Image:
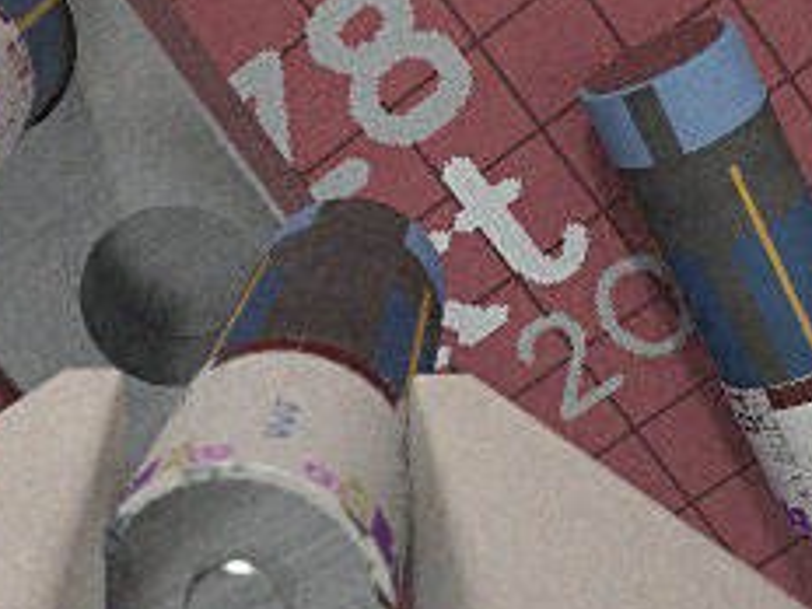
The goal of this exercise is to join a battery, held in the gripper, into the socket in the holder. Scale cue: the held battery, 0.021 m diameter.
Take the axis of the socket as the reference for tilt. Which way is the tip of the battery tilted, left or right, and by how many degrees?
Right, 9 degrees

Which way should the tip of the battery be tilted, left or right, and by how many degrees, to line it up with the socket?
Left, 9 degrees

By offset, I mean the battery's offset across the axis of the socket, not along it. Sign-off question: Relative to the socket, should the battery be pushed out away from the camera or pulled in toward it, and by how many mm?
Out away from the camera, 6.0 mm

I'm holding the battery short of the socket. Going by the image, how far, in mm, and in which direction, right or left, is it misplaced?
20.5 mm, right
